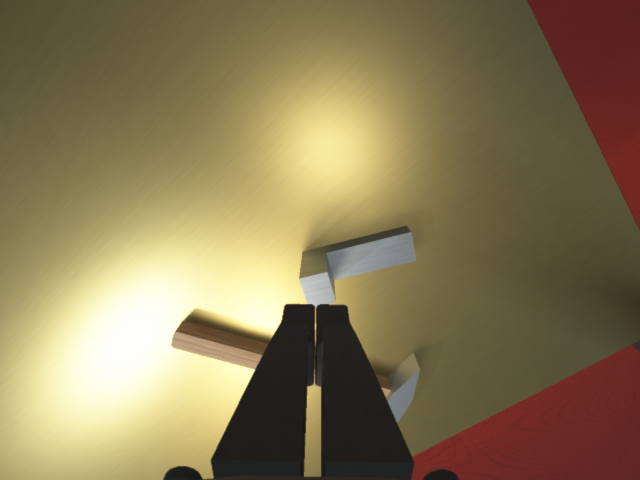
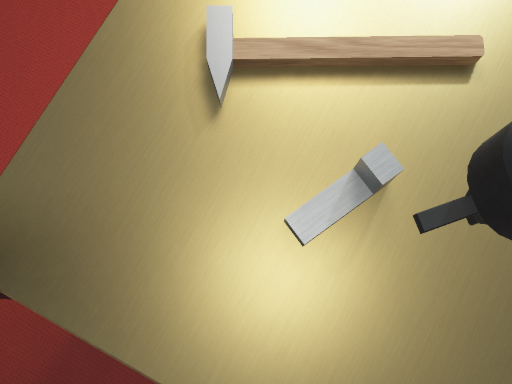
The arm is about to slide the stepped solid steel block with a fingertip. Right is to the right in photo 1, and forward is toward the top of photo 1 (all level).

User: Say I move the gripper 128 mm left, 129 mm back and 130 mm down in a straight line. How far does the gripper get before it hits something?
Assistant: All the way
